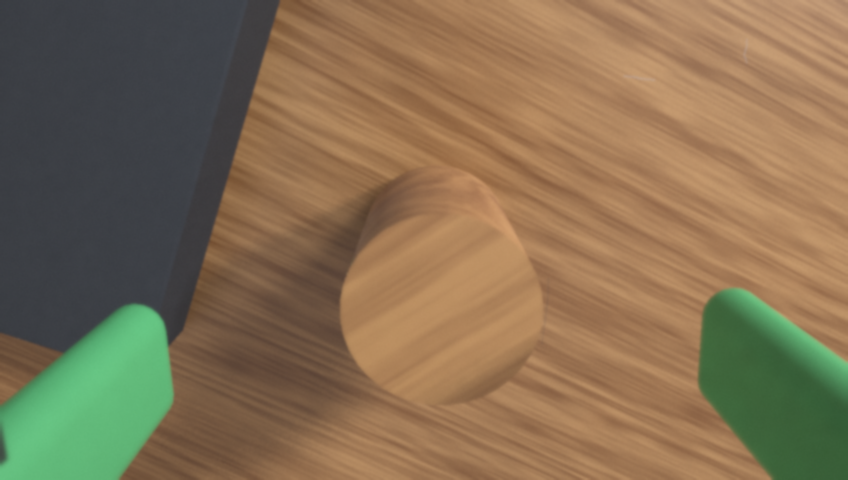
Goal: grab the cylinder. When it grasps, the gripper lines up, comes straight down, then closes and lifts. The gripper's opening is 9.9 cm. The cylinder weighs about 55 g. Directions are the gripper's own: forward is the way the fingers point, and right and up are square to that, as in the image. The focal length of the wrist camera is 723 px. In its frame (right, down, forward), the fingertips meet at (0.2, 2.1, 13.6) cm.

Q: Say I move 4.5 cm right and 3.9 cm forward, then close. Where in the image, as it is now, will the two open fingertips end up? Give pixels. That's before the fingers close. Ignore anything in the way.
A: (414, 291) and (829, 279)

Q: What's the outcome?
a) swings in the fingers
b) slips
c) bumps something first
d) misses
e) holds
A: c
